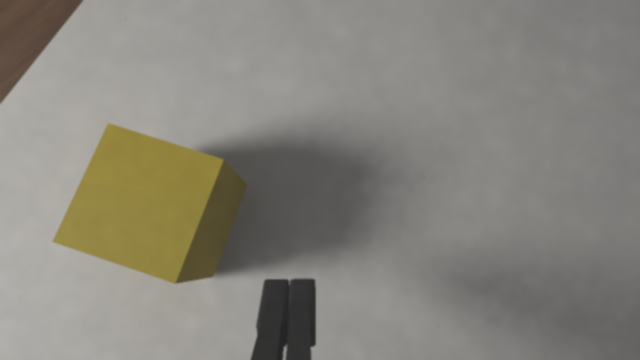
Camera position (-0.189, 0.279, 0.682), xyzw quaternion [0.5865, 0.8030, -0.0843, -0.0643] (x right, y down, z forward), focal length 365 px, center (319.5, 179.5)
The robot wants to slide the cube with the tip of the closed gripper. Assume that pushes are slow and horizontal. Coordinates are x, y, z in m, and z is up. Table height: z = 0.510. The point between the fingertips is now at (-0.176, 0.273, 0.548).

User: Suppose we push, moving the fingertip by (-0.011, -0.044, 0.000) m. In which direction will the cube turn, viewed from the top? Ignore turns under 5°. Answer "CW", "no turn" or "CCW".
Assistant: no turn
